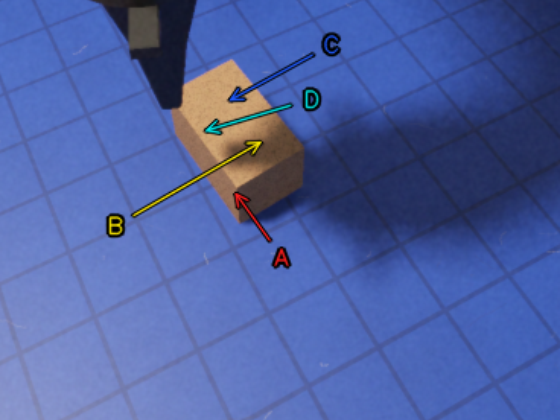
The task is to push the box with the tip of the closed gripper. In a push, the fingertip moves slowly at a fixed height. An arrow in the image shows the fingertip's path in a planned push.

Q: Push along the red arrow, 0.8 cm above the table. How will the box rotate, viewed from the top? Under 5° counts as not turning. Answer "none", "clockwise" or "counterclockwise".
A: clockwise
